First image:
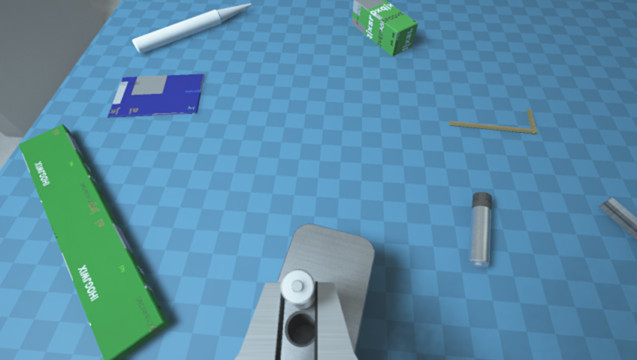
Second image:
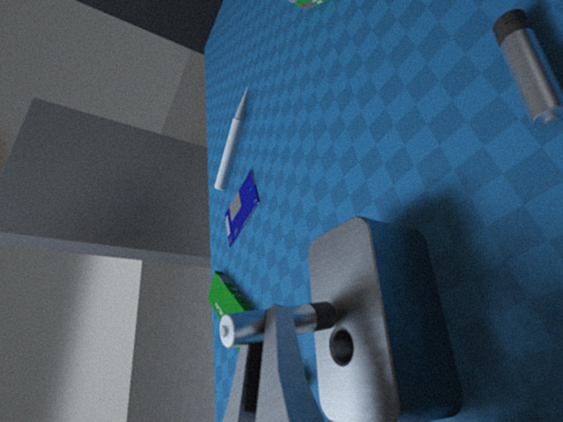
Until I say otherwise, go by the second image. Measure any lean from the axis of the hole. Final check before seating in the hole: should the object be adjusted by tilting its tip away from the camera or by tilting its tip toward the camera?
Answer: It should be adjusted by tilting its tip 4° toward the camera.

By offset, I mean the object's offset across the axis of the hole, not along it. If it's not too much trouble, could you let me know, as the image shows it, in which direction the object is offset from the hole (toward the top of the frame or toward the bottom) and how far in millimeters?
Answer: Toward the top of the frame, 11.3 mm

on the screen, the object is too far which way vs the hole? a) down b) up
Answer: b

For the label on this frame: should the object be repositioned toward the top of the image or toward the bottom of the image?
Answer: Bottom

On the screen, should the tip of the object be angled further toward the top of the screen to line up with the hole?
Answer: No

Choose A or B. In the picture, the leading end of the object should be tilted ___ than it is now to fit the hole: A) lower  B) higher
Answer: A

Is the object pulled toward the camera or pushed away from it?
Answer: pushed

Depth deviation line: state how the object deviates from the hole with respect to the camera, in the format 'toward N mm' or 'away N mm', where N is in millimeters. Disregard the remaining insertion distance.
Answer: away 4.2 mm
